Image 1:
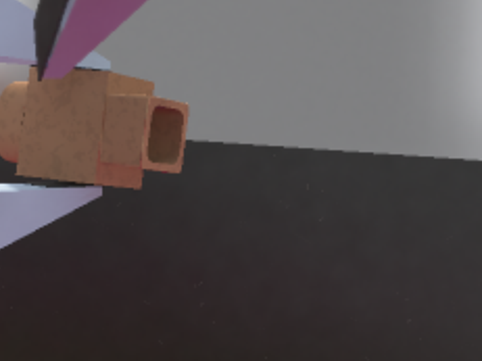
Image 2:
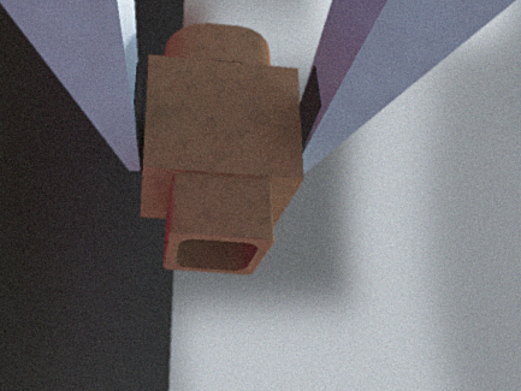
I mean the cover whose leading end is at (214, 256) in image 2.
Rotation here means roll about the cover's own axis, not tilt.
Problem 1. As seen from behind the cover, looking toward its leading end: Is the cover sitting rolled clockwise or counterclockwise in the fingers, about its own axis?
counterclockwise
